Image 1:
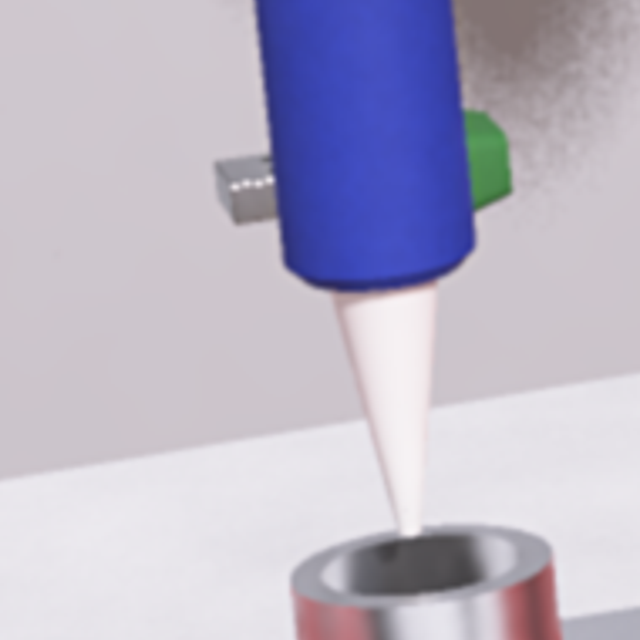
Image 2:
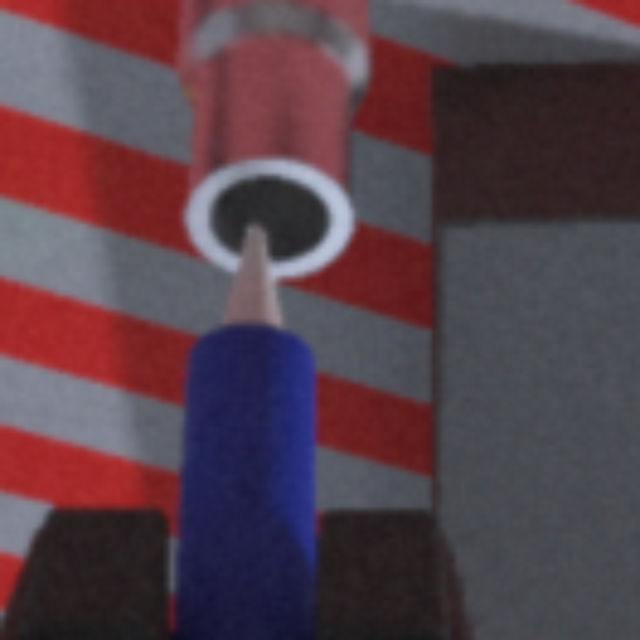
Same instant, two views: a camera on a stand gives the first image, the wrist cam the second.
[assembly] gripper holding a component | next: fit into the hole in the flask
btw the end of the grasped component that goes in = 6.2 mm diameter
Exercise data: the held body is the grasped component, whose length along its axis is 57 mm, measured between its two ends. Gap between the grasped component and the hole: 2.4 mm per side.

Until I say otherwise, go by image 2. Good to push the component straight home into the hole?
Yes. It's lined up and straight, so slide it straight in.
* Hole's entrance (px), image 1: (421, 565)
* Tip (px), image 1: (409, 532)
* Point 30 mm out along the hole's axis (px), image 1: (364, 36)
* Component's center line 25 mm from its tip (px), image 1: (363, 93)
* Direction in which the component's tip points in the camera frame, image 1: [0.08, 0.97, 0.22]
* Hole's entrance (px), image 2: (269, 220)
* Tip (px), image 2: (255, 230)
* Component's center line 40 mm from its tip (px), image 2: (243, 602)
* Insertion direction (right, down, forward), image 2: [-0.03, -0.74, 0.67]
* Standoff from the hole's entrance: 1.6 mm
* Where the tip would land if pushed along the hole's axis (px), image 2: (255, 217)
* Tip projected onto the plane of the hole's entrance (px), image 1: (412, 559)
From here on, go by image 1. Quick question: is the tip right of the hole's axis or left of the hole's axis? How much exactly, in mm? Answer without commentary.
Left, 0.4 mm
